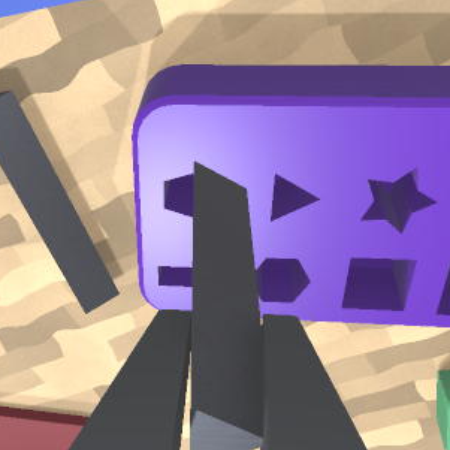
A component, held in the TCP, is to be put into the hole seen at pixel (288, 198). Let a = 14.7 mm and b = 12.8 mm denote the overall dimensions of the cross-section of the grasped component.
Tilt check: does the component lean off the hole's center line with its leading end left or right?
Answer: Left
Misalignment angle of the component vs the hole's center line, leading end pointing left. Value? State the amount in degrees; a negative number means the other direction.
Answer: 4
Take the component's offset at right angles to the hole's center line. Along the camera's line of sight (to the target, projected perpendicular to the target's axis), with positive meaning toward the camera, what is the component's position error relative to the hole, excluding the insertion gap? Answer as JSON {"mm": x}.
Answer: {"mm": 21.4}
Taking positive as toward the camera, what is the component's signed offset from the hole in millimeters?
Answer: +21.4 mm
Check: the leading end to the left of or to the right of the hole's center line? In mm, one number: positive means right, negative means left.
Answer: -20.2
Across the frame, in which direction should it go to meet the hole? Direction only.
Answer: right
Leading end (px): (211, 188)
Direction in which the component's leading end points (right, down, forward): [0.07, -0.65, 0.76]
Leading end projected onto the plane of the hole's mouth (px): (217, 131)
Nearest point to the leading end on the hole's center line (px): (292, 262)
